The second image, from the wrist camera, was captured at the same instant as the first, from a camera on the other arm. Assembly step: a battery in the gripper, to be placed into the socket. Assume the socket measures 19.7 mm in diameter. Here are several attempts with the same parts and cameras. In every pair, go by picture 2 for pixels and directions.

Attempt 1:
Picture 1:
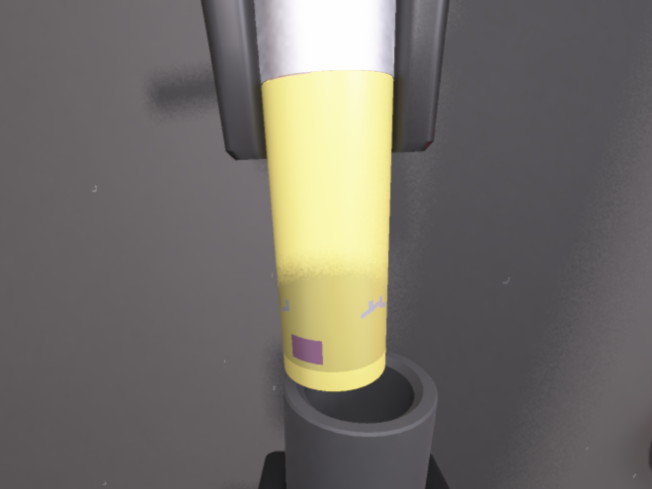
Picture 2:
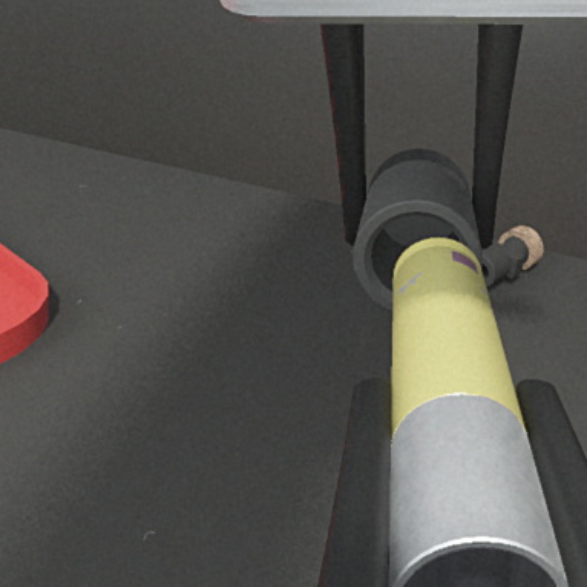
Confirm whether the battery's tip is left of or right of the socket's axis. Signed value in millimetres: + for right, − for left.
4.2
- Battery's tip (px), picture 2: x=437, y=277
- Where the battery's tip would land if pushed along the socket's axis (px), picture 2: x=437, y=271

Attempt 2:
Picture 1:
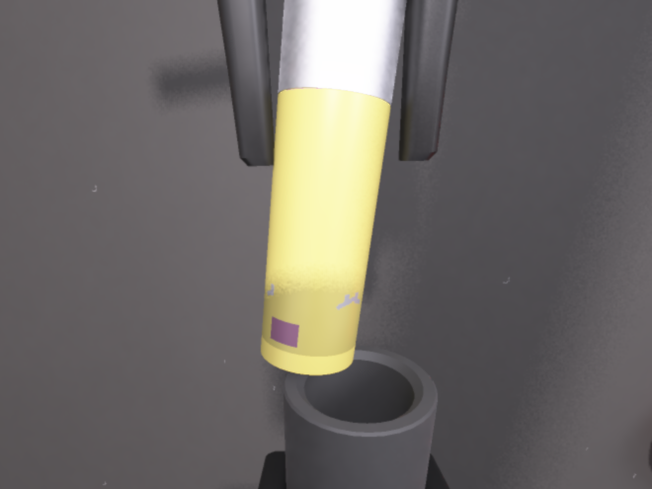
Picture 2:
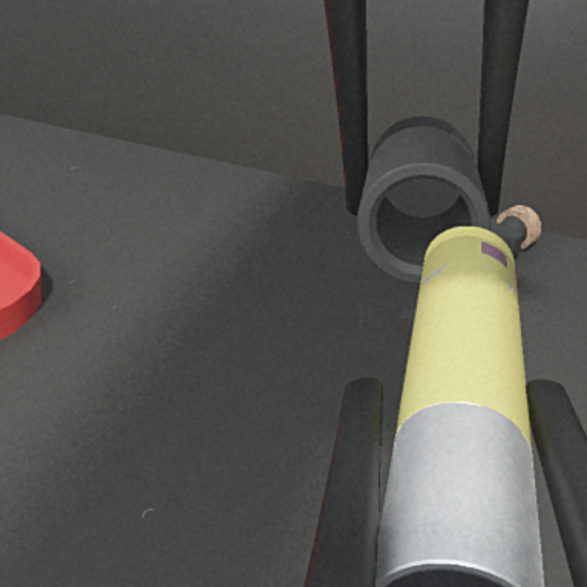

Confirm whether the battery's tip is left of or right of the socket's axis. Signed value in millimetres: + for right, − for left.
8.5
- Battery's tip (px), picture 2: x=469, y=264
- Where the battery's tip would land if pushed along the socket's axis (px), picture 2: x=468, y=261

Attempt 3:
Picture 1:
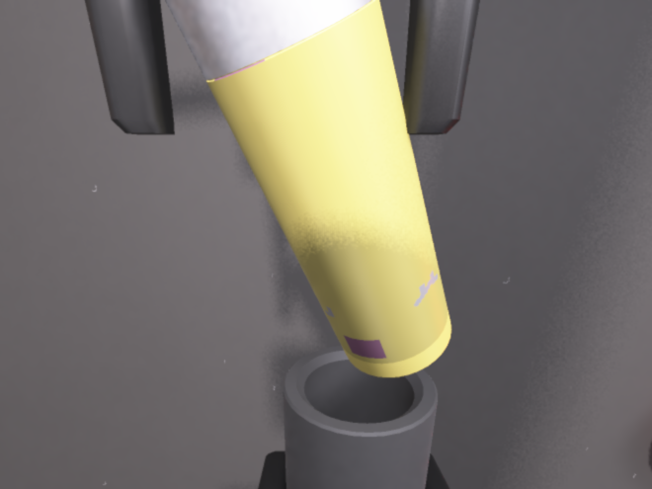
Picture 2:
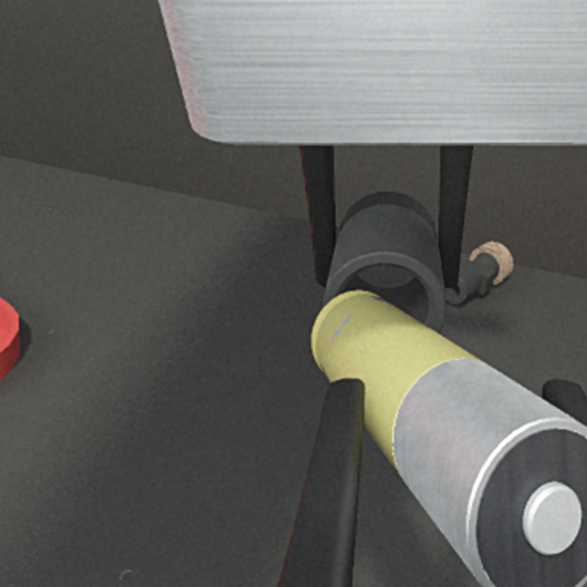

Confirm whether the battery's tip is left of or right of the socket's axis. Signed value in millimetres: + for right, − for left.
-5.9
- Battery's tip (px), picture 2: x=354, y=335
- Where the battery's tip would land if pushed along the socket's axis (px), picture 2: x=358, y=309

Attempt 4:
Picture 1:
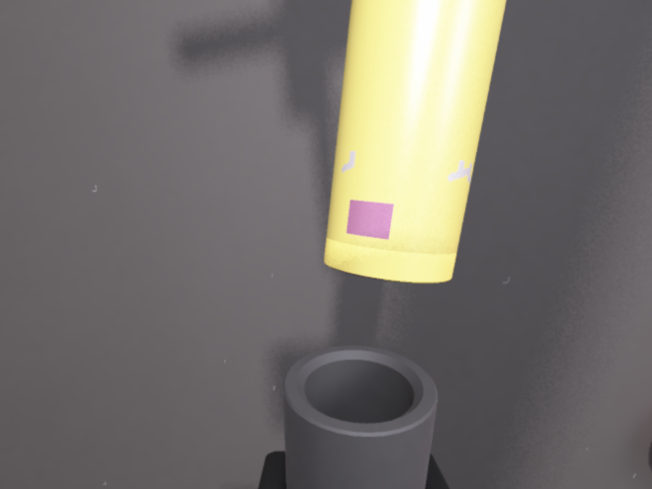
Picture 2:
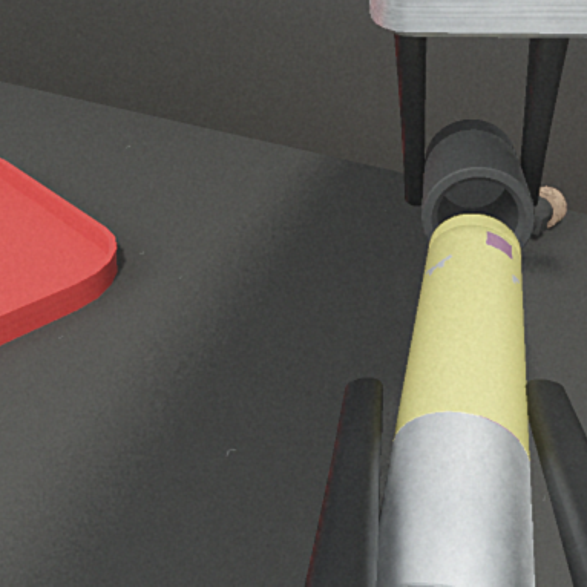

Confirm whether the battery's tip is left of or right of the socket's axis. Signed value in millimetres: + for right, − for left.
-1.7
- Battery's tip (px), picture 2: x=474, y=250
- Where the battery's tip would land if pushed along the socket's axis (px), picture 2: x=468, y=201
